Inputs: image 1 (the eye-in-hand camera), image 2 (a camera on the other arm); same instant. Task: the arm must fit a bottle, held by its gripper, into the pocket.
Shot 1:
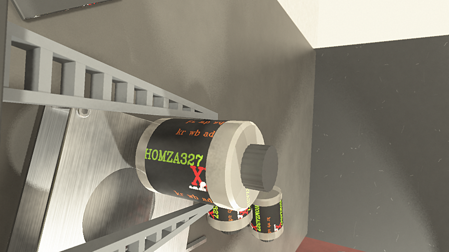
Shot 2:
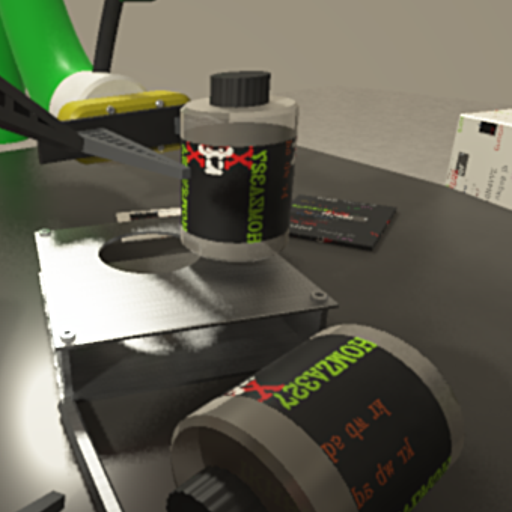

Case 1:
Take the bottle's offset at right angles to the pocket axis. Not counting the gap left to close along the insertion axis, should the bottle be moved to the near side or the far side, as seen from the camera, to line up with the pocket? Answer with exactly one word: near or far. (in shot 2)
far
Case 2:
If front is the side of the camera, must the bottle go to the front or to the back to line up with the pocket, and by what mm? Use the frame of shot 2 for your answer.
To the back, 4.1 mm.
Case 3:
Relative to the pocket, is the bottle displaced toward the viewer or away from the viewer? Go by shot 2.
Toward the viewer
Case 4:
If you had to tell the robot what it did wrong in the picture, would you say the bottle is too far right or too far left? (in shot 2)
I'd say it's too far right.
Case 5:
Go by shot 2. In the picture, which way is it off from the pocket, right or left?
right
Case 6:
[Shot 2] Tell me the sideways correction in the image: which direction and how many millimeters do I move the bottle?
Left, 41.4 mm
